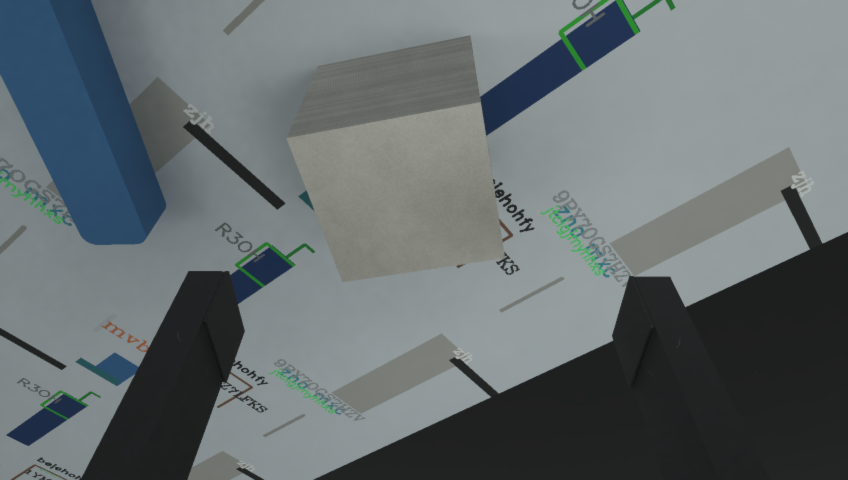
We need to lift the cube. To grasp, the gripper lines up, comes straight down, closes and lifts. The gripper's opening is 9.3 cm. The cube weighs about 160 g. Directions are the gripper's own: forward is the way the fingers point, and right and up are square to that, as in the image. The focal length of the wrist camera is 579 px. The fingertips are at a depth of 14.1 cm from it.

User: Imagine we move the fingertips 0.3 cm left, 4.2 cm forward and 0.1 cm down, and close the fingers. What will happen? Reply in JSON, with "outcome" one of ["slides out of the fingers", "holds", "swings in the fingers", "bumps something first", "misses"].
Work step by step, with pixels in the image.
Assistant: Open fingertips: (265, 206) and (573, 210)
Their height above the table: 6.0 cm
Way in: clear.
Between the pads: nothing. They close 0.4 cm short of it.
Answer: {"outcome": "misses"}

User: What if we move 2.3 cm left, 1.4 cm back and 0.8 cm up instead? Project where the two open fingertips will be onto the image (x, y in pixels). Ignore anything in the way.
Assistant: (106, 319) and (536, 325)

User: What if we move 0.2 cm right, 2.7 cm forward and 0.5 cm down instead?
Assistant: (272, 250) and (598, 254)

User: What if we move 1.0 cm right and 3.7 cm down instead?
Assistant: (297, 397) and (627, 402)

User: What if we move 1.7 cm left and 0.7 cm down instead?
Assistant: (177, 322) and (547, 327)
